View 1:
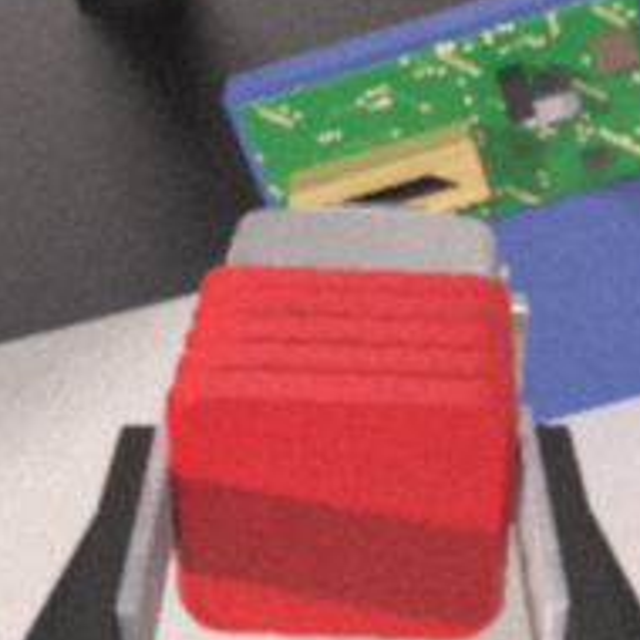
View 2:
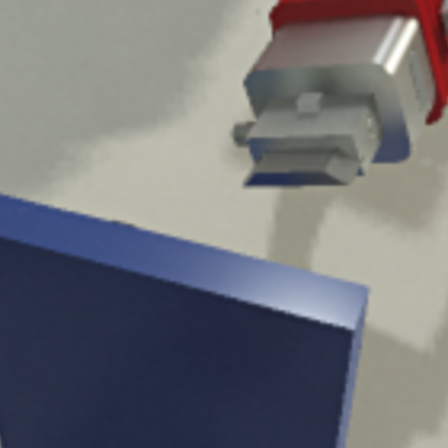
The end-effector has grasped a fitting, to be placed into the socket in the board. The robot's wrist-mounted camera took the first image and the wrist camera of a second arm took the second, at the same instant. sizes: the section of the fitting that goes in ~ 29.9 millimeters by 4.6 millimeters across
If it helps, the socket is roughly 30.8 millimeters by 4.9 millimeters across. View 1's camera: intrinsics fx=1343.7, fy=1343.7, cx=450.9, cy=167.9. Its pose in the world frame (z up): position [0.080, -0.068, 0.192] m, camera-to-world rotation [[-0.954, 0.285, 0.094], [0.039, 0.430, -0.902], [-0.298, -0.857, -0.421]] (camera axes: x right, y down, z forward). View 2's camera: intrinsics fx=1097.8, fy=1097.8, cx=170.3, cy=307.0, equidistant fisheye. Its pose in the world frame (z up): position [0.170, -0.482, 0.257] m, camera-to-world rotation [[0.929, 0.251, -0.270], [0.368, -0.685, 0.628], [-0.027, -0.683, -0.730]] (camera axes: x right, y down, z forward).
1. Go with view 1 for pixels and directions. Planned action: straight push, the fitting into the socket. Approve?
Not yet. Swing the fitting's tail end 2.4 degrees right, pivoting on its tip. Roll it 19.8 degrees counterclockwise, as seen from its tail end. Shift the fitting 2.8 mm right and 11.5 mm away from the camera. Then guide it straight in.
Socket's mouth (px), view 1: (389, 196)
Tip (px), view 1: (375, 214)
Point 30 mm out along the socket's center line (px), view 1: (389, 268)
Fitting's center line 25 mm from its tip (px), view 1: (366, 286)
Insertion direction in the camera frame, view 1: [-0.04, -0.43, 0.90]
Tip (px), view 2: (291, 179)
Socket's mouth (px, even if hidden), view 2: (255, 299)
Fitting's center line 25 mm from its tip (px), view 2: (323, 122)
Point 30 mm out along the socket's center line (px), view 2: (293, 217)
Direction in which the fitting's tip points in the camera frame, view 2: [-0.41, 0.67, -0.62]
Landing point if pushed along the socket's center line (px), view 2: (251, 262)
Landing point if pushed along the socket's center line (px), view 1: (376, 145)
